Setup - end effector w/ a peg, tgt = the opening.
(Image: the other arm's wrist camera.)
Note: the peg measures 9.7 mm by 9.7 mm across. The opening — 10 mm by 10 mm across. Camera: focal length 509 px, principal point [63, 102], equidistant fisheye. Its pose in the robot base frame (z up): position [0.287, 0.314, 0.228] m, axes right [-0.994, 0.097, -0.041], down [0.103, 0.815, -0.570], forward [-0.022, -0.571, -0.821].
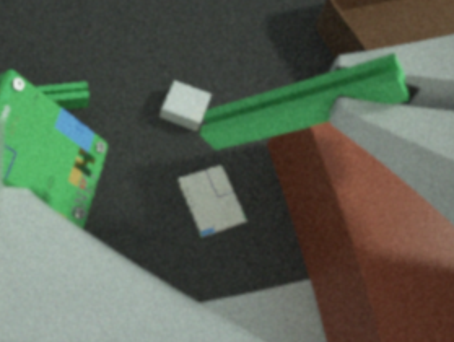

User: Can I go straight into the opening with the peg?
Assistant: Yes. It's lined up and straight, so push it straight in.
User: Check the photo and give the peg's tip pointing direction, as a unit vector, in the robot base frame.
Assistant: [0.65, -0.27, -0.71]
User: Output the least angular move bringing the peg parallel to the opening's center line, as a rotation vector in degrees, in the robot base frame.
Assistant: [0, 0, 0]
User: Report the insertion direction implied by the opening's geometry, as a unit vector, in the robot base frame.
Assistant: [0.65, -0.27, -0.71]
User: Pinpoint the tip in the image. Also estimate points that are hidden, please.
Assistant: [210, 130]
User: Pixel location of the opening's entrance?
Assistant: [85, 162]
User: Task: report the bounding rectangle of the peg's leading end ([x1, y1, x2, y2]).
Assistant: [200, 111, 219, 149]
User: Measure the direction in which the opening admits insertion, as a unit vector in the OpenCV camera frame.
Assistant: [-0.64, 0.25, 0.72]
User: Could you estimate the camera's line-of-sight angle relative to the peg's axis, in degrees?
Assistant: 58°
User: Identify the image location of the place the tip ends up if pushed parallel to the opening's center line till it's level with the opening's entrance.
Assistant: [85, 162]
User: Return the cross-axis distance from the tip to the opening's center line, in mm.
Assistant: 0 mm
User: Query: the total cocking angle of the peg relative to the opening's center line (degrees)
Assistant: 0°
